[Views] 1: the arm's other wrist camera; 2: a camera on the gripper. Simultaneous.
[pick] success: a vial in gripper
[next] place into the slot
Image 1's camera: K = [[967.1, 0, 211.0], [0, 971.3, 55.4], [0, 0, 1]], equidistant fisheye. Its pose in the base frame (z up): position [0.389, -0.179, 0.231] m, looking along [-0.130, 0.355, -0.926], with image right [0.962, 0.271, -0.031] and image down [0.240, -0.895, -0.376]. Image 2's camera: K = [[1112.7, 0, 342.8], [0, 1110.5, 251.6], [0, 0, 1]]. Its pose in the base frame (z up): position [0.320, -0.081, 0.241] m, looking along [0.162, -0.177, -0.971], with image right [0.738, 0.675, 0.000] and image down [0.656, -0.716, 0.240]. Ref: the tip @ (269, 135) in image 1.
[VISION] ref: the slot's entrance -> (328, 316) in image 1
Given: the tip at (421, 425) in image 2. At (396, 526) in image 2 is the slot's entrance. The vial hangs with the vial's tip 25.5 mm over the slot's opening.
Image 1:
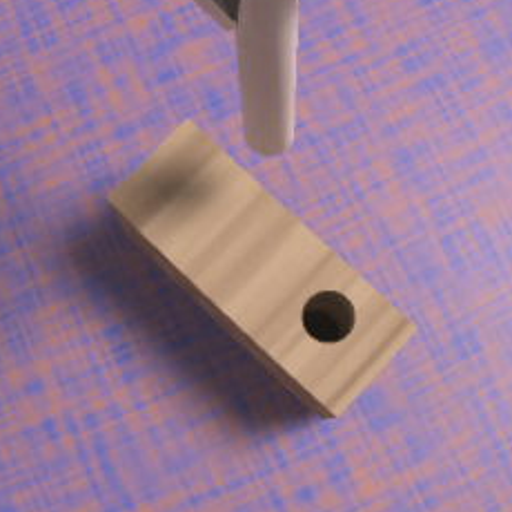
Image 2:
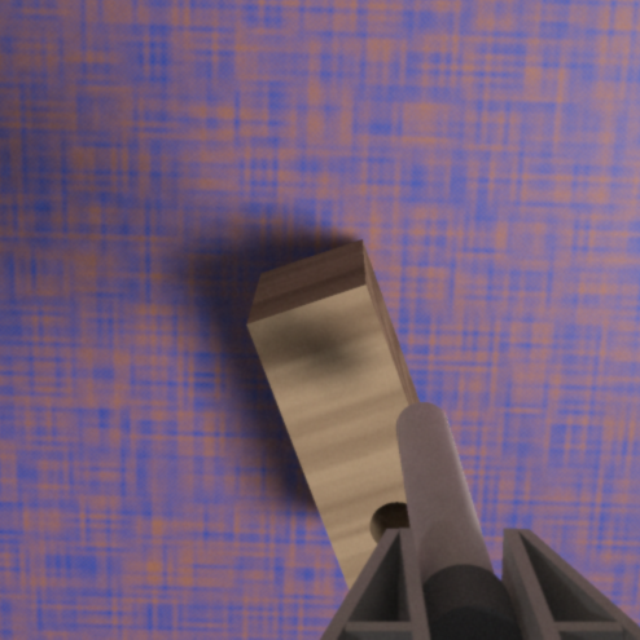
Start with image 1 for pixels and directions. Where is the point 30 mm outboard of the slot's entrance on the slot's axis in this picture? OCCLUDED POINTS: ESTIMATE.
(344, 296)

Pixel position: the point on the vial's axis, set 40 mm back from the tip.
(265, 32)

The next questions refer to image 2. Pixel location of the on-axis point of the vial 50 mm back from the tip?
(449, 549)

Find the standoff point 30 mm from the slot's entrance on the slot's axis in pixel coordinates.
(404, 608)

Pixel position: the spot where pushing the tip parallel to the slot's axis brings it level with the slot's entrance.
(412, 374)

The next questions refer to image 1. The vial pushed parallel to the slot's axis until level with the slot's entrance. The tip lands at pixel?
(265, 172)

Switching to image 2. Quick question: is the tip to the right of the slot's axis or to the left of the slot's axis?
right

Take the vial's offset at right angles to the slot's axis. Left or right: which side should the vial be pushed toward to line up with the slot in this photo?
left

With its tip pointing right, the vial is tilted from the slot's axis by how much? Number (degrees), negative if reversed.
-1

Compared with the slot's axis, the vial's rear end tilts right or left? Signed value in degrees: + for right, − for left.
1

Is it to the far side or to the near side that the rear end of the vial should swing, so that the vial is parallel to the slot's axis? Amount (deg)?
far side, 5°

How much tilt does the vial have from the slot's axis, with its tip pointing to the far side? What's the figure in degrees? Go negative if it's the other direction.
5

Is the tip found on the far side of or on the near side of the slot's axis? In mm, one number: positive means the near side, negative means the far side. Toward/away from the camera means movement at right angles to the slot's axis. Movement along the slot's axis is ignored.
32

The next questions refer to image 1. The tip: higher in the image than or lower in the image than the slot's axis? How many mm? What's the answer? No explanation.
higher, 30 mm
